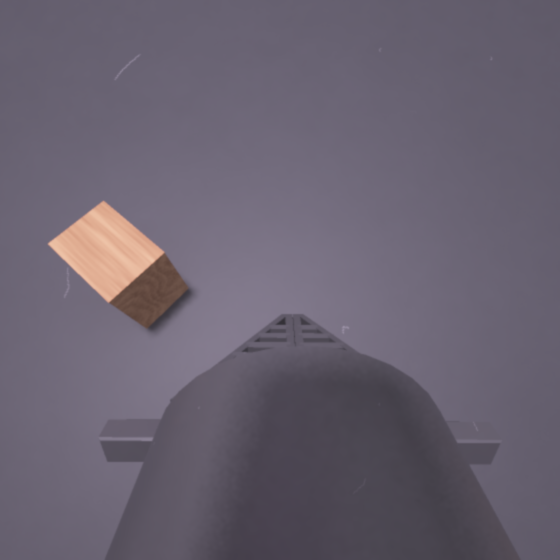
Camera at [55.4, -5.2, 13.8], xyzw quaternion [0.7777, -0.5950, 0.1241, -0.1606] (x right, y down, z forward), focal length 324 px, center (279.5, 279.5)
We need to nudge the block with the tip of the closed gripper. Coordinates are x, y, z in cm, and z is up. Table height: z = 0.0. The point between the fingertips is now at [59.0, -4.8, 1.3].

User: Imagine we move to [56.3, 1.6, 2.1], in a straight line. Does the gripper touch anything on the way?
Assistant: No

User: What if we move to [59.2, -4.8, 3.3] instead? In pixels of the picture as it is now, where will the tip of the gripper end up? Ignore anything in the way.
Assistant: [295, 299]
